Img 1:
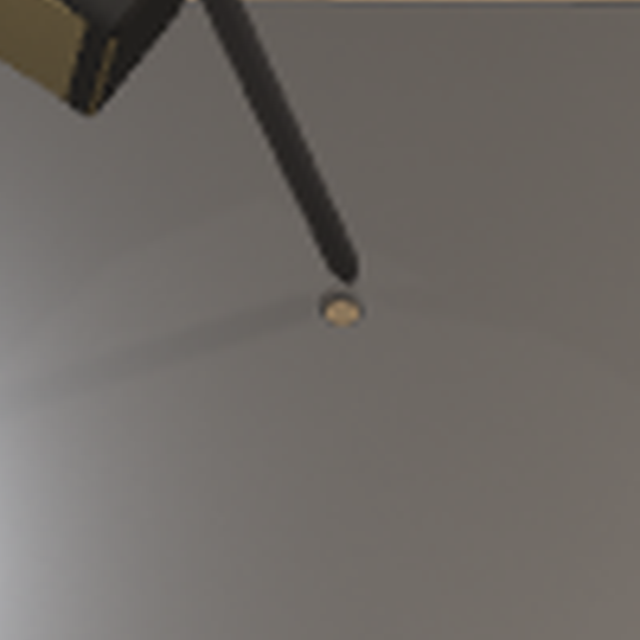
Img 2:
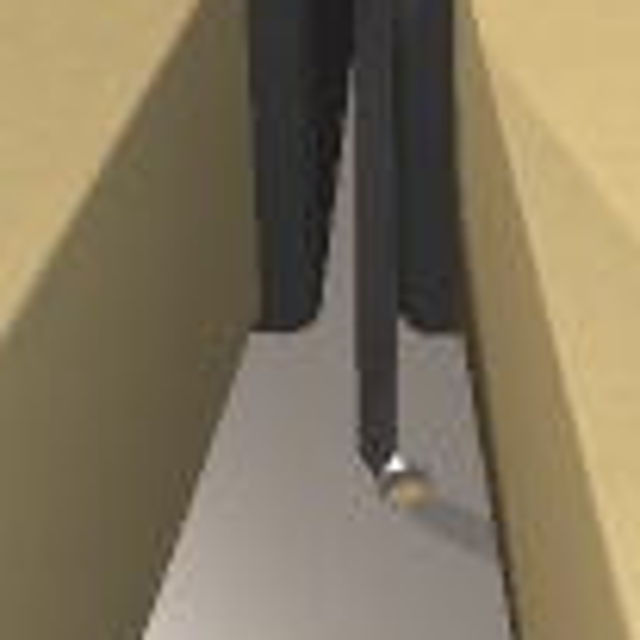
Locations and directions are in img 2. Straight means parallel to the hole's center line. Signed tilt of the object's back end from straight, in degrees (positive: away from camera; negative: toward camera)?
-9°

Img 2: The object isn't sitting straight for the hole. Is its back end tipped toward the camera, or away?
Toward

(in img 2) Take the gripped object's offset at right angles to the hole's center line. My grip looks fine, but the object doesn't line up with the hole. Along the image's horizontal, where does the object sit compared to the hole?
To the left of it.

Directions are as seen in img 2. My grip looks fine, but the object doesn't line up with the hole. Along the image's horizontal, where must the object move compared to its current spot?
To the right of it.

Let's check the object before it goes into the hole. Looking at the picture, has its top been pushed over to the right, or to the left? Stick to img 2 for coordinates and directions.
Right

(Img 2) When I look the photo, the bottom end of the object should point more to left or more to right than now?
right
